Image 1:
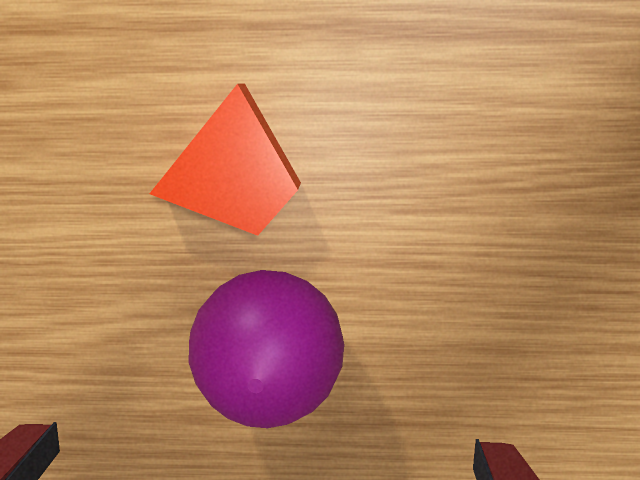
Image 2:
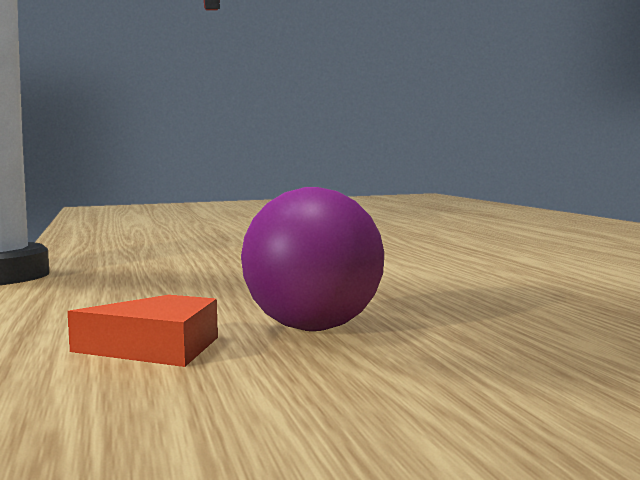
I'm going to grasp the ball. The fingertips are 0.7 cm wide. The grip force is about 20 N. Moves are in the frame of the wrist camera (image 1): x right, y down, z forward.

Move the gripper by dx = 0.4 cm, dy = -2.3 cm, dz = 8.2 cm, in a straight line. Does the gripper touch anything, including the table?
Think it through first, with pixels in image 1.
Path of the gripper's tip: (263, 445) to (296, 301)
Height above the table: 15.6 cm to 7.1 cm
Nothing is in the way.
Answer: No.

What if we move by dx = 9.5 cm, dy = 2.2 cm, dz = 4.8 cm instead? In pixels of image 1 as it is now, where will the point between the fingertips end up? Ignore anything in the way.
(600, 463)

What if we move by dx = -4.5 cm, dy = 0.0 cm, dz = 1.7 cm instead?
(84, 421)

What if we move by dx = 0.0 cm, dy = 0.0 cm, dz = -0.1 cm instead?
(265, 446)

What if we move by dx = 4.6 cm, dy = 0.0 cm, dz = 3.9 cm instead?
(440, 397)

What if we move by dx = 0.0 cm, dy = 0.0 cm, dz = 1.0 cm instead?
(267, 429)
